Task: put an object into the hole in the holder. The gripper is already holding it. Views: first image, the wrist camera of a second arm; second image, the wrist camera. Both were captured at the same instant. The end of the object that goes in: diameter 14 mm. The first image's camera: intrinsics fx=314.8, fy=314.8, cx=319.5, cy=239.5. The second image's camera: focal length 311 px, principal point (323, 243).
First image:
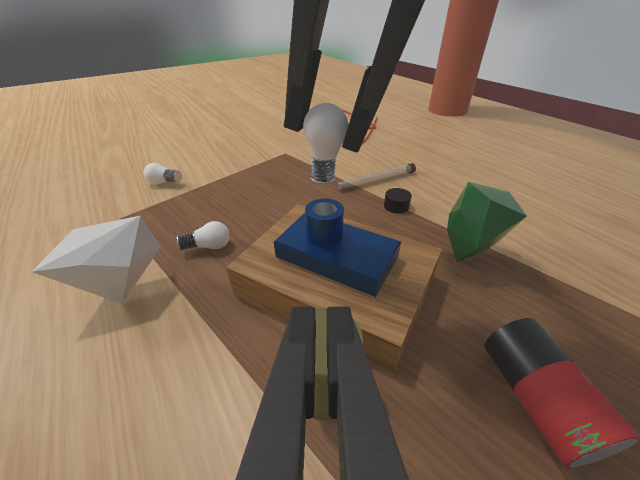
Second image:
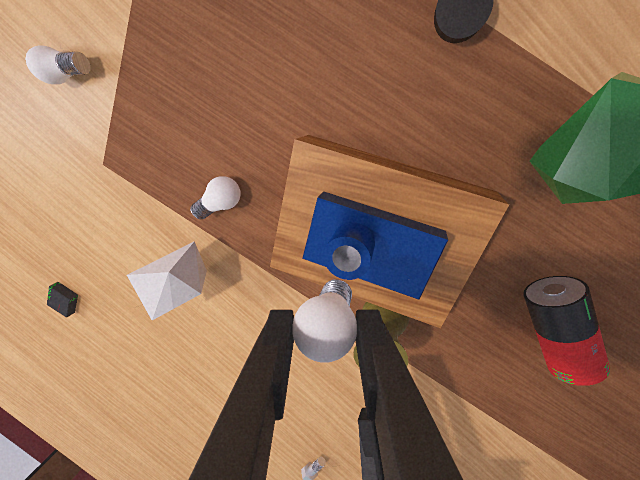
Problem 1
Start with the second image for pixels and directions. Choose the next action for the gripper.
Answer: Swing the object's rear end 7° to the far side, pivoting on its leading end. Move the object 0.18 cm left and 0.49 cm to the near side. Then slide it straight in.
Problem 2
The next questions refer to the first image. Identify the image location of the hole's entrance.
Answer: (324, 208)
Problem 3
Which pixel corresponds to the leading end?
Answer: (322, 179)
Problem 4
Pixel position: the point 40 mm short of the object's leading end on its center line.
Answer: (327, 105)
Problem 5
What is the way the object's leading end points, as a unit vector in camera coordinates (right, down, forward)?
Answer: [-0.06, 0.82, 0.56]
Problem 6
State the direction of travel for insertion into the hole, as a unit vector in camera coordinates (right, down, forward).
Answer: [0.02, 0.77, 0.64]
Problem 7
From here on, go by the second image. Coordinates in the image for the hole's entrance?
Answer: (346, 258)
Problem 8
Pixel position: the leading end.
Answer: (337, 292)
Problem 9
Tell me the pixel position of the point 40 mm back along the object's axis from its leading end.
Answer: (318, 345)
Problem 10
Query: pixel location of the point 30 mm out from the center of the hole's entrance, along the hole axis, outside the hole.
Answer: (334, 289)
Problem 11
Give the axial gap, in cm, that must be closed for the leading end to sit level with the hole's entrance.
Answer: 2.41 cm
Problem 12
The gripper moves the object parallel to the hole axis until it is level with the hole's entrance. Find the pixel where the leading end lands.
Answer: (346, 267)
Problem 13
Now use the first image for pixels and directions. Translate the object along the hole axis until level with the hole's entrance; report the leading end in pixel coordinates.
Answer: (322, 213)
